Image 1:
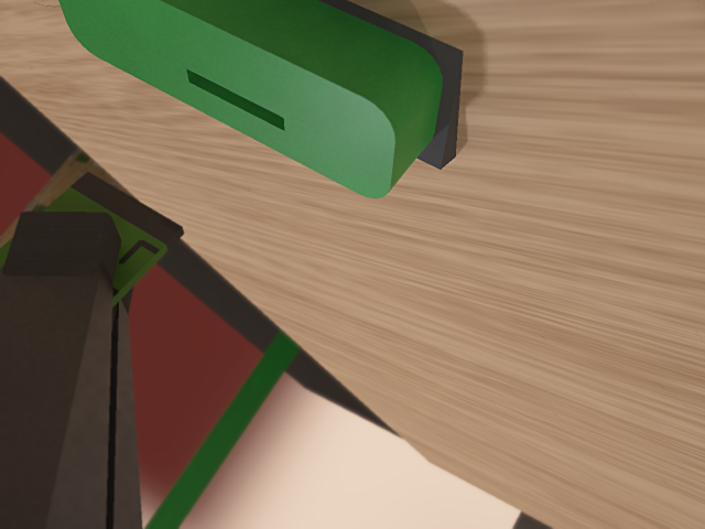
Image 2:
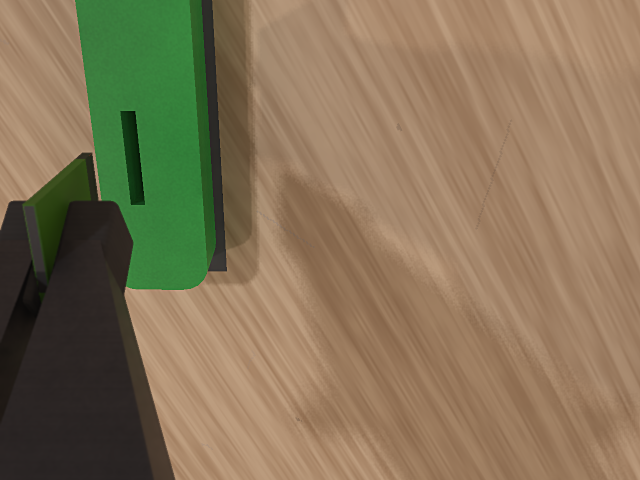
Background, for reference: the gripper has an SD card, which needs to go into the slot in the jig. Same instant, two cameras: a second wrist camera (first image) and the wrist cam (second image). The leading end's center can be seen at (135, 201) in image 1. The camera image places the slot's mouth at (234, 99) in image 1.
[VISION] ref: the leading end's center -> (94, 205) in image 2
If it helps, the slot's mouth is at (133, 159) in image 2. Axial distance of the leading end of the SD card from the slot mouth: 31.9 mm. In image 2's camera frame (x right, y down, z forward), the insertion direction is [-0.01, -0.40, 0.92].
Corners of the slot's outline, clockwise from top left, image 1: (186, 68), (283, 117), (284, 131), (189, 82)
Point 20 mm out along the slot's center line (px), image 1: (172, 158)
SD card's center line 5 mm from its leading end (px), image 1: (117, 218)
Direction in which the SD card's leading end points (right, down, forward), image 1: [0.54, -0.69, 0.47]
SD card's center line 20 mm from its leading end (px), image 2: (63, 241)
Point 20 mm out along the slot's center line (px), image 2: (111, 183)
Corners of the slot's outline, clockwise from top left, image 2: (120, 110), (135, 110), (145, 205), (130, 205)
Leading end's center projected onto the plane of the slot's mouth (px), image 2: (131, 162)
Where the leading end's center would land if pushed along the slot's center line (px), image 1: (238, 103)
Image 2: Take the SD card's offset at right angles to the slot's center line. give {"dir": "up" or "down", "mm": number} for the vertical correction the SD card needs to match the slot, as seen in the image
{"dir": "up", "mm": 1}
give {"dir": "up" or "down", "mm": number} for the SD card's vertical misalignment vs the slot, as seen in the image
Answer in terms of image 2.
{"dir": "down", "mm": 1}
